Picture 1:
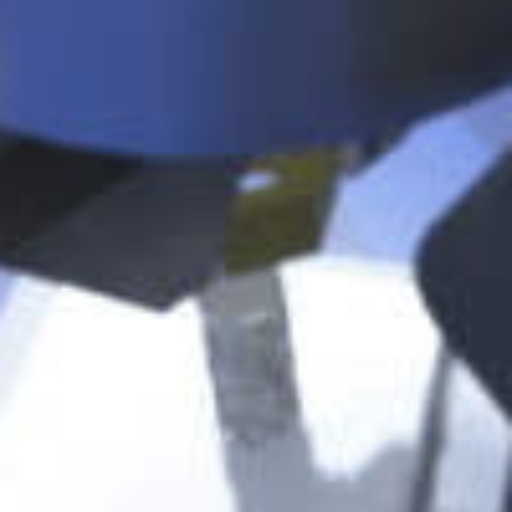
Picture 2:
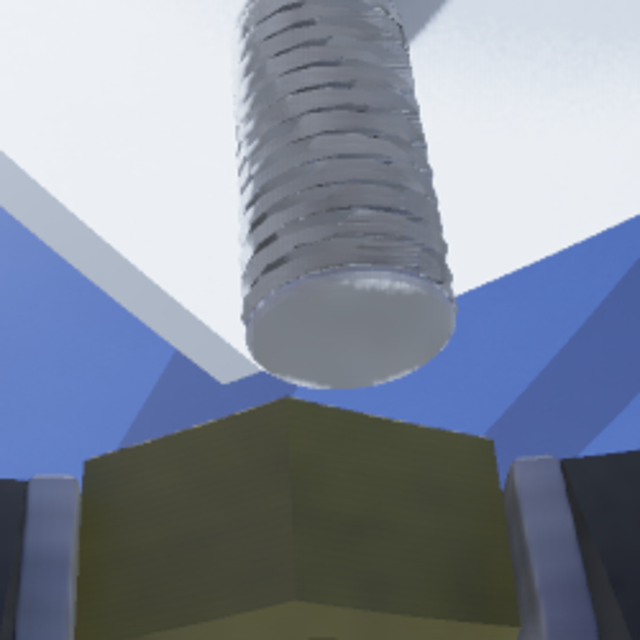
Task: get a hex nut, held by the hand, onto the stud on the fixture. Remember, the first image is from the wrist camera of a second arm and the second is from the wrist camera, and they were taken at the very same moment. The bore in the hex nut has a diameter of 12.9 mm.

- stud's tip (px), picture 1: (240, 288)
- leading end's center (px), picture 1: (251, 213)
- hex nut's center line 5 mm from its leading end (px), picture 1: (247, 182)
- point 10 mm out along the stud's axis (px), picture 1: (231, 231)
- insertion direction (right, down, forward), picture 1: [0.06, 0.73, 0.68]
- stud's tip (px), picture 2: (351, 337)
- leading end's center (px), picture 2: (290, 501)
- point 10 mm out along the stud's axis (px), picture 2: (368, 496)
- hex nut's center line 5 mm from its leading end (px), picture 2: (293, 588)
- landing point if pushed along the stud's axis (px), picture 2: (281, 349)
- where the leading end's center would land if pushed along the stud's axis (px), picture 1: (258, 268)
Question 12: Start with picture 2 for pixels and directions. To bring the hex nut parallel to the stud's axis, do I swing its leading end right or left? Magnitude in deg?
left, 1°
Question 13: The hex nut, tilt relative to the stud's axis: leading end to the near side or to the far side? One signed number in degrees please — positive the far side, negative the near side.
0
